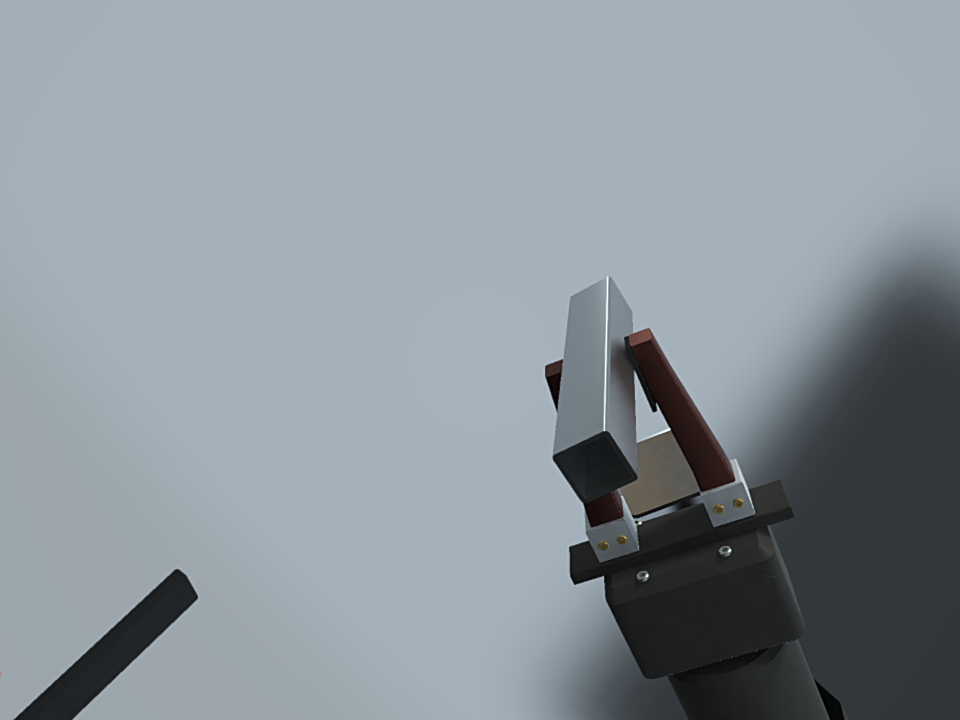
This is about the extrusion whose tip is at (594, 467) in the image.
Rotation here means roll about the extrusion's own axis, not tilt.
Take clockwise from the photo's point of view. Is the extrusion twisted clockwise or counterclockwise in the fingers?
counterclockwise
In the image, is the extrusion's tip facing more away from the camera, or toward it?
toward
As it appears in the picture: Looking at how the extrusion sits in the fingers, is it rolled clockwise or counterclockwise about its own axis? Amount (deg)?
counterclockwise, 8 deg
